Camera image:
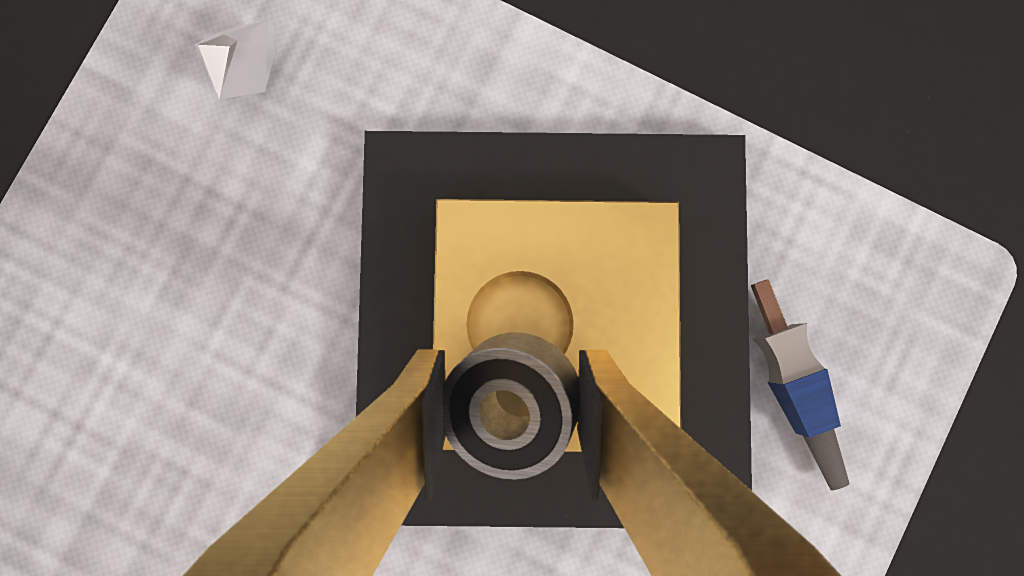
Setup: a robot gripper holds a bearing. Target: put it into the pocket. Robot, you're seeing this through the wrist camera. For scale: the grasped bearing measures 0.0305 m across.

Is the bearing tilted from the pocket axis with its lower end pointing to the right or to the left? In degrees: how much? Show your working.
Lower end at (519, 393)
10 mm back along its center line: (508, 409)
If it were straight, that would be at (519, 397)
The difference has a component of 10.9 px to the left
At about 4.45 px/mm, that's 10.9 / 4.45 = 2.4 mm
Its rear end leans asin(2.4 / 10) = 14° that way, so its lower end points to the right
Answer: 14° right
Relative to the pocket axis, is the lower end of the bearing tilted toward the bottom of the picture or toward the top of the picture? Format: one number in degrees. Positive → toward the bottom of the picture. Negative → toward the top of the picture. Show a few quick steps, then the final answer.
Lower end at (519, 393)
10 mm back along its center line: (508, 409)
If it were straight, that would be at (519, 397)
The difference has a component of 12.0 px toward the bottom of the picture
At about 4.5 px/mm, that's 12.0 / 4.5 = 2.7 mm
Its rear end leans asin(2.7 / 10) = 16° that way, so its lower end points toward the top of the picture
Answer: -16
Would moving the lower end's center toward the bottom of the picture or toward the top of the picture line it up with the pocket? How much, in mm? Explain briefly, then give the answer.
Lower end at (519, 393), pocket at (520, 324)
Gap along the axis ≈ 32.1 mm
Pushed straight in, it lands at (517, 385)
Its miss has a component of 61.2 px toward the bottom of the picture
Scale that way ≈ 3.48 px/mm
Offset = 61.2 / 3.48 = 17.6 mm
Answer: 17.6 mm up
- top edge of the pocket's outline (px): (520, 271)
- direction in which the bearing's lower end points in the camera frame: [0.24, -0.19, 0.95]
